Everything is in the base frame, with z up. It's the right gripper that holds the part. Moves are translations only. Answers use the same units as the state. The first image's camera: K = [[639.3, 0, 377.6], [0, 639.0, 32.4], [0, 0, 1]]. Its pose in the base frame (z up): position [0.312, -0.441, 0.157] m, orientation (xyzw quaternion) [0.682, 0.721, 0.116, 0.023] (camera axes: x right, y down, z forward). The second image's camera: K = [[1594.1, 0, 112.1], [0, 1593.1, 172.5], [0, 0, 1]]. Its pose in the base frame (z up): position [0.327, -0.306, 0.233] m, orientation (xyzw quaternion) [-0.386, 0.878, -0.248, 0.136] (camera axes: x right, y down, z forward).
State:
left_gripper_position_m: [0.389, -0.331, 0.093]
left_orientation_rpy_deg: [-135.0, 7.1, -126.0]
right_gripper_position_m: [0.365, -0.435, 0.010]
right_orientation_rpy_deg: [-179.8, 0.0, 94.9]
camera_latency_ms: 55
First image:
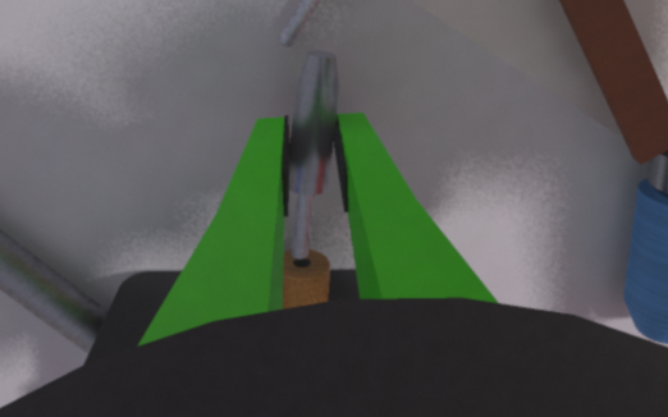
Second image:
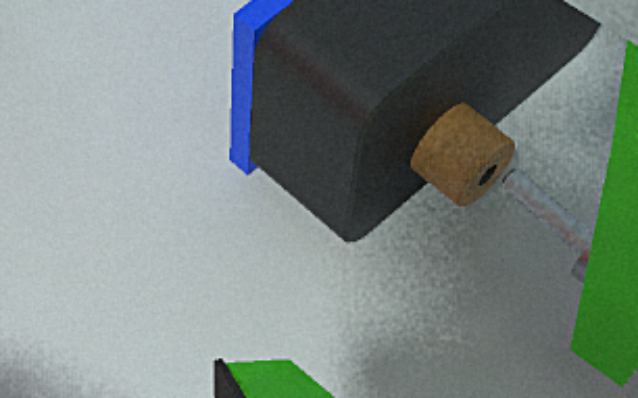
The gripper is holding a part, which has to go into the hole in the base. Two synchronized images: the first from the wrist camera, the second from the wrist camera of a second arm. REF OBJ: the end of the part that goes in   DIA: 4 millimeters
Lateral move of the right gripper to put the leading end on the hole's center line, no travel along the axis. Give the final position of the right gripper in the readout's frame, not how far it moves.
[0.365, -0.434, 0.008]

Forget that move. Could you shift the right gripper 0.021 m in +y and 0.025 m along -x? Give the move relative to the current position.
[-0.025, 0.021, 0.000]

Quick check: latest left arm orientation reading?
[-135.0, 7.1, -126.0]
